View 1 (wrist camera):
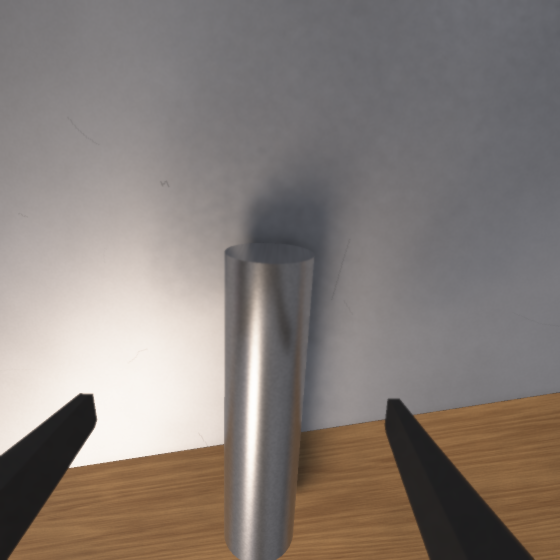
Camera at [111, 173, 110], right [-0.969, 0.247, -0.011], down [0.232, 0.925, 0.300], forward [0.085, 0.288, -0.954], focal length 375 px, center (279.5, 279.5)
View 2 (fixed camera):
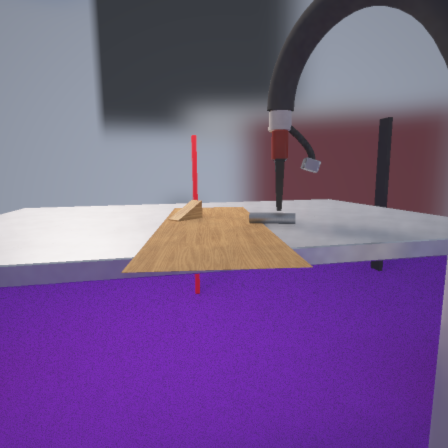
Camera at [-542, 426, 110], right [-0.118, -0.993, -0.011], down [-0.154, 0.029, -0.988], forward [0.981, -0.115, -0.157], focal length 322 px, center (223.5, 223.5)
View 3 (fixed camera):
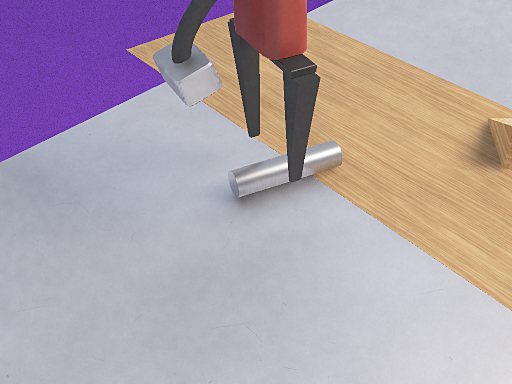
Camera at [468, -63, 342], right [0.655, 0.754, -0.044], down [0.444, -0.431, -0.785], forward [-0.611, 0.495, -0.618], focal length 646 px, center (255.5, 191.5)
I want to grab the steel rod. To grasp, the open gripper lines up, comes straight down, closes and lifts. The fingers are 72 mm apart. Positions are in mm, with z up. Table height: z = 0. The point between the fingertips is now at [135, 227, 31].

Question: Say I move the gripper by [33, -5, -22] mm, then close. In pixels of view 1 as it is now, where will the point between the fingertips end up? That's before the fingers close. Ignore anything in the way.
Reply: [141, 371]

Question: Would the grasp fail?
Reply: Yes.

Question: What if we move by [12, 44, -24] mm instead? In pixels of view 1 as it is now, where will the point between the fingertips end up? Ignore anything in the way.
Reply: [250, 476]

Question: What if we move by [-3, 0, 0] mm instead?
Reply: [252, 406]

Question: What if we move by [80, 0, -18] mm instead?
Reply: [0, 424]

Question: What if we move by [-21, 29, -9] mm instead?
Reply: [341, 457]

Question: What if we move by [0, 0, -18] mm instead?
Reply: [247, 370]
